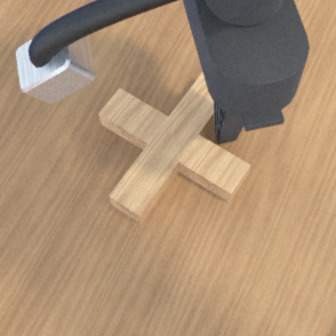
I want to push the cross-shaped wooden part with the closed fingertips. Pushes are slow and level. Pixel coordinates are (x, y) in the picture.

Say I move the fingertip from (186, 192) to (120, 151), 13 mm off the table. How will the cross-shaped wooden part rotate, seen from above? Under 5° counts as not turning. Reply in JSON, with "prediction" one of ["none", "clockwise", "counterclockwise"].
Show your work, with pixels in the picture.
In the picture, it goes mostly left.
The center of mass is at (173, 144).
The push's line passes below the center of mass.
Pushing left, below the center of mass, turns it clockwise.
Answer: {"prediction": "clockwise"}
